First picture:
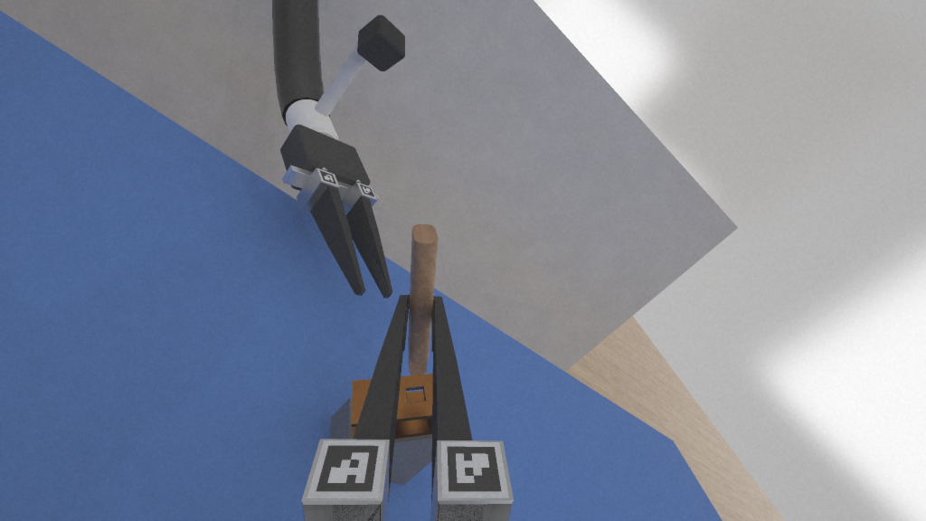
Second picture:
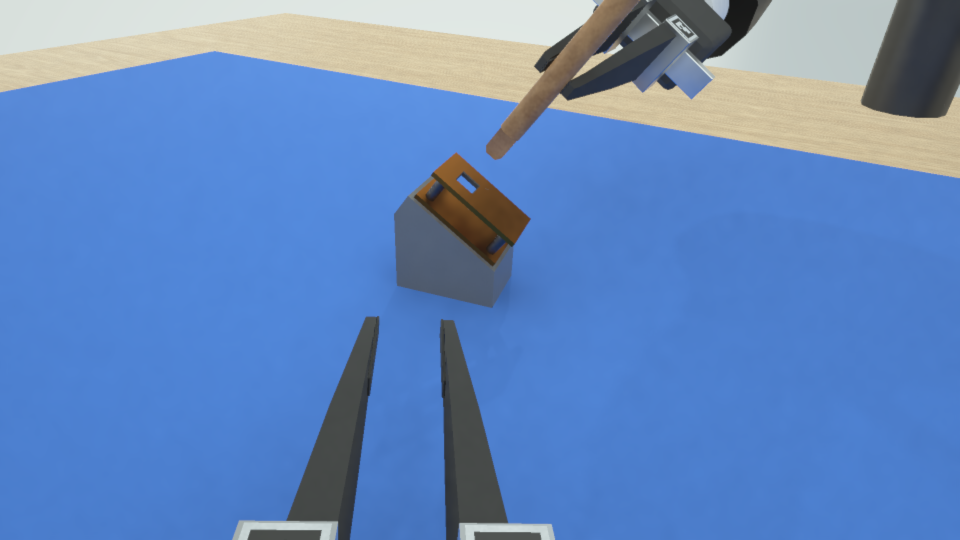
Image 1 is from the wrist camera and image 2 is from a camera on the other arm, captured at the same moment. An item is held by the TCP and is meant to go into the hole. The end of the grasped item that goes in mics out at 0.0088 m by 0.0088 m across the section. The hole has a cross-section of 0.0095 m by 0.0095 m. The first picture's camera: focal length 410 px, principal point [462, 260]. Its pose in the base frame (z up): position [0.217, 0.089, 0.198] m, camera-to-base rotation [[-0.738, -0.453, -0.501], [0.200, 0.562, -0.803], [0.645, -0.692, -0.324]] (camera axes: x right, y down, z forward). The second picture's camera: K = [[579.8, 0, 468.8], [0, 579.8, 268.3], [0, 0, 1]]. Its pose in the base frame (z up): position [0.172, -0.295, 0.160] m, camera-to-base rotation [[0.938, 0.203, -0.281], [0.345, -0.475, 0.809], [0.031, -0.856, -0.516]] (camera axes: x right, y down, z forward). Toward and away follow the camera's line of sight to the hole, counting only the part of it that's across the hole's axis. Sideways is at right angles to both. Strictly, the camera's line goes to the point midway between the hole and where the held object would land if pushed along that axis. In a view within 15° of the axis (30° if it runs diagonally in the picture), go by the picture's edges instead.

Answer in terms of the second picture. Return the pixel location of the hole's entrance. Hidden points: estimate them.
[468, 182]

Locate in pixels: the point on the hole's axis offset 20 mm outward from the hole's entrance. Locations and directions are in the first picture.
[417, 369]

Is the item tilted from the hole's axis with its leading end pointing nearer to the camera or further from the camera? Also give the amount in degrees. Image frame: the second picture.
0.0°

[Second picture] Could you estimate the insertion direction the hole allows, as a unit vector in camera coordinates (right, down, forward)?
[-0.56, 0.58, 0.58]

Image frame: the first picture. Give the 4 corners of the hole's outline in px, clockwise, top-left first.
[406, 388], [423, 386], [425, 400], [407, 402]

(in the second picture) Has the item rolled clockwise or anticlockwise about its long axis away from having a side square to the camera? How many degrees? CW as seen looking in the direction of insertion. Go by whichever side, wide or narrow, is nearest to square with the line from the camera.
clockwise, 2.1°

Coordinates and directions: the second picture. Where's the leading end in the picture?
[492, 154]

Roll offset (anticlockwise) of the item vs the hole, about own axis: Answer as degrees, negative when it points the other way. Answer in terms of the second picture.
0.0

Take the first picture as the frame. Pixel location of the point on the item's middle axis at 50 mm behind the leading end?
[421, 298]

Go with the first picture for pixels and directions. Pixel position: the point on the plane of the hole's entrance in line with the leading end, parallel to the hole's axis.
[415, 394]

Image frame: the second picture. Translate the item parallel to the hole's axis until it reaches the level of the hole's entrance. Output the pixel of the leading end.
[468, 182]

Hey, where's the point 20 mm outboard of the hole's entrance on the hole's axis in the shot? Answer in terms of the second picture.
[493, 152]

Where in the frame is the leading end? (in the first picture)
[416, 371]

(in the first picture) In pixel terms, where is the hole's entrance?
[415, 394]

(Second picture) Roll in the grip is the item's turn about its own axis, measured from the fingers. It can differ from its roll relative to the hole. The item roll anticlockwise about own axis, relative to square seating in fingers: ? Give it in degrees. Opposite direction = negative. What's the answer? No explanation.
8.7

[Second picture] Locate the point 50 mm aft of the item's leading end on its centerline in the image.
[566, 65]

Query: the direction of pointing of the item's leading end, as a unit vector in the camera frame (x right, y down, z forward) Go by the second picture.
[-0.57, 0.58, 0.58]

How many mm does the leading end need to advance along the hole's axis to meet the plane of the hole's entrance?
18.9 mm
